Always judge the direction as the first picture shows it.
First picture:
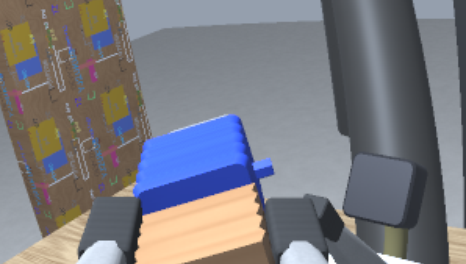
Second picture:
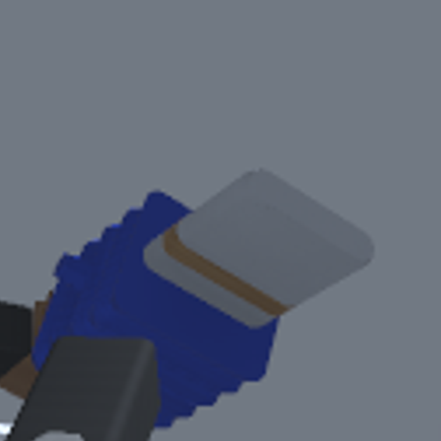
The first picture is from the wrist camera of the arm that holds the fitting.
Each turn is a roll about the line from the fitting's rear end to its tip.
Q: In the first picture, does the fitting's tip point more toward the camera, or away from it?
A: away

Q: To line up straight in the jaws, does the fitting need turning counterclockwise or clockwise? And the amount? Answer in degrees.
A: 18.2 degrees clockwise
